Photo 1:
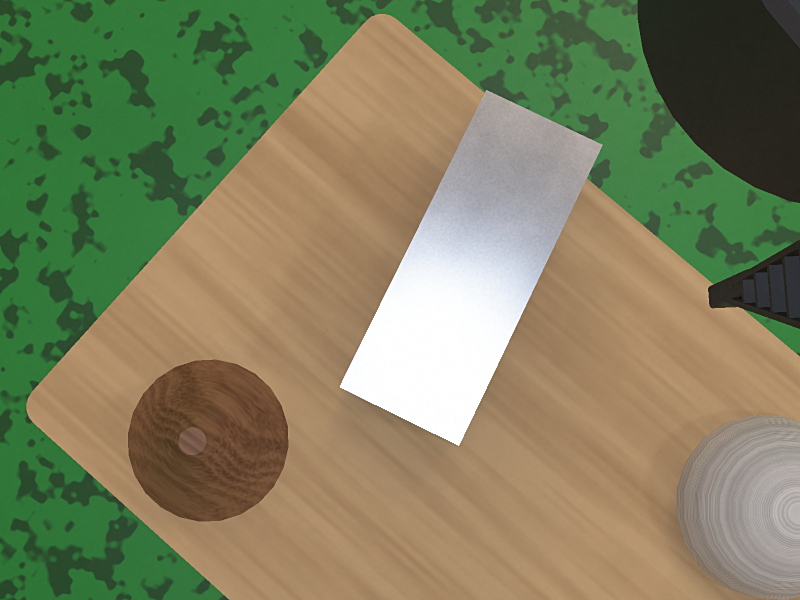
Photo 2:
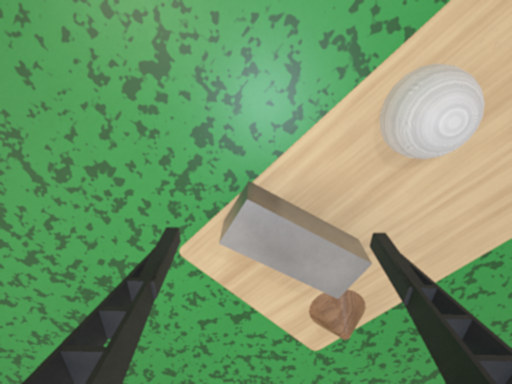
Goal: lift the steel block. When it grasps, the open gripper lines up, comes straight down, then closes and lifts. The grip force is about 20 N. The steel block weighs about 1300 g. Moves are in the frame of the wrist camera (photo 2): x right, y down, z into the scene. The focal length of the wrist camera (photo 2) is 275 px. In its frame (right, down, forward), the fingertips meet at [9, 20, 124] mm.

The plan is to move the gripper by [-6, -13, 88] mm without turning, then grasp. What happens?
It slips out as the fingers close.

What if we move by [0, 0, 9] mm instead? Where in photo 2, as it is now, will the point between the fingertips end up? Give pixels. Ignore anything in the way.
[274, 234]

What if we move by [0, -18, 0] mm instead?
[275, 197]
